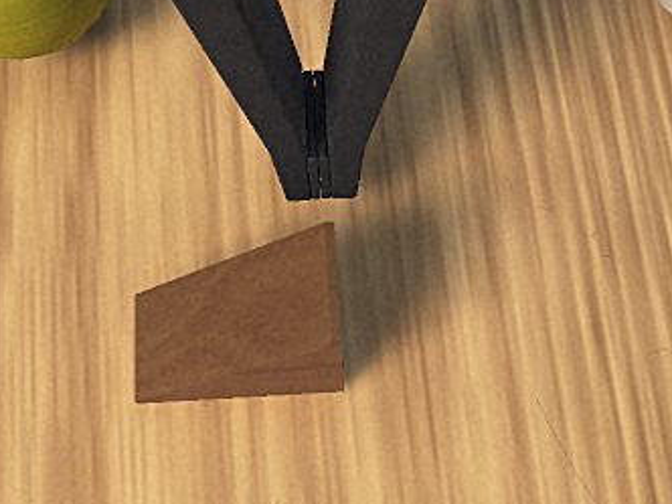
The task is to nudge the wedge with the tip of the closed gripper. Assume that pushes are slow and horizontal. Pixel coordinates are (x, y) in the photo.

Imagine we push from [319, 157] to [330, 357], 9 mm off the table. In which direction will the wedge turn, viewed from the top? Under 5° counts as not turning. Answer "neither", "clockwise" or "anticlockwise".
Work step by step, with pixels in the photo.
In the photo, it goes mostly down.
The center of mass is at [262, 326]. Projected to the push's height, it's at [264, 331].
The push's line passes right of the center of mass.
Pushing down, right of the center of mass, turns it clockwise.
Answer: clockwise
